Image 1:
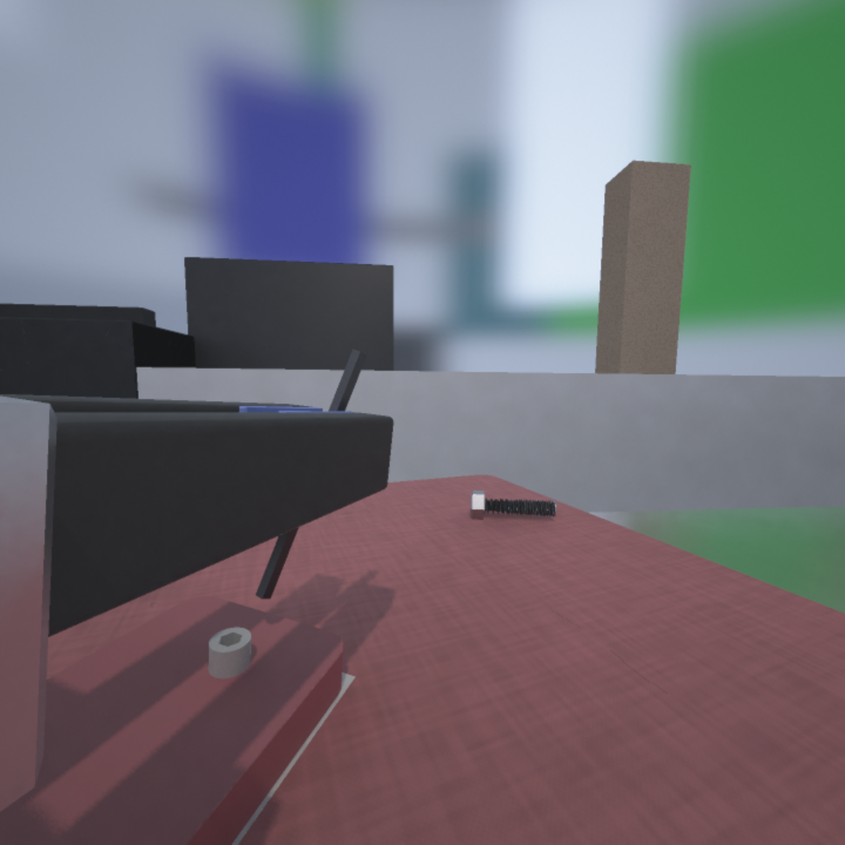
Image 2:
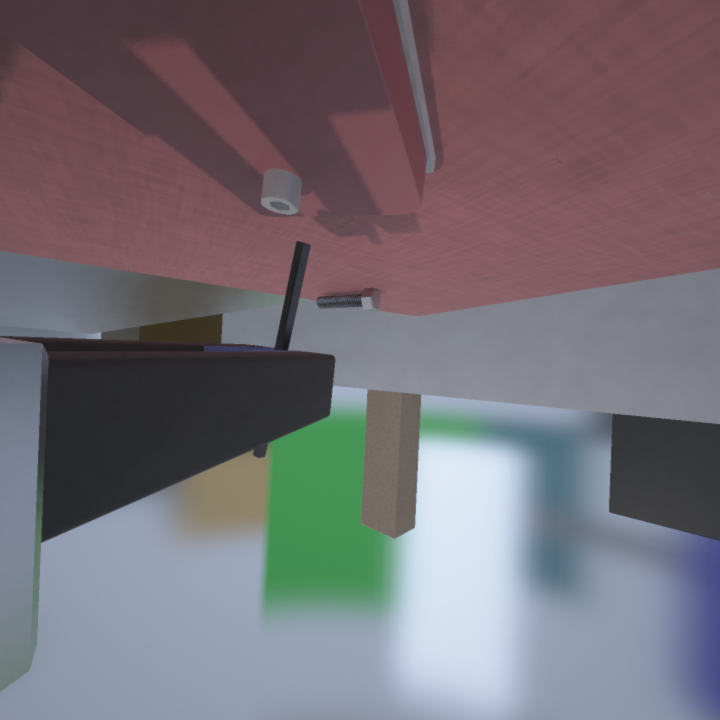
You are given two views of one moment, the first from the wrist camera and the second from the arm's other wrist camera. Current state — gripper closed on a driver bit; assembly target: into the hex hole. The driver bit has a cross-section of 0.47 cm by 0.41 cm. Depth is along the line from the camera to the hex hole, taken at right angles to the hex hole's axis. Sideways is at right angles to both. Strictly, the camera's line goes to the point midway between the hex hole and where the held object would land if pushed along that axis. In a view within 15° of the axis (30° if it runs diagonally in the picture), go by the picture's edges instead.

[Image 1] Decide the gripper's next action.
Tilt the driver bit's rear end 19° to the left, pivoting on its leading end. Move the driver bit 7 mm to the left and 10 mm toward the viewer. Then guide it straight in.
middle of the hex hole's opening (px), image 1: (230, 639)
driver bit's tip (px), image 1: (263, 595)
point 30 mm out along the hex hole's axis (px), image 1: (232, 518)
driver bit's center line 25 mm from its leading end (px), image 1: (298, 508)
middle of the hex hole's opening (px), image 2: (279, 206)
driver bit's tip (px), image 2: (303, 242)
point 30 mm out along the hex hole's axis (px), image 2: (265, 327)
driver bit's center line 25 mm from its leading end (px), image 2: (285, 327)
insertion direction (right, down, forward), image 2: [0.12, -0.99, -0.01]
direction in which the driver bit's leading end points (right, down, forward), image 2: [0.26, -0.92, -0.29]
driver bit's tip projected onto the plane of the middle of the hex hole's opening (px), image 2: (305, 226)
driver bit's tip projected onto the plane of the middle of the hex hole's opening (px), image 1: (262, 611)
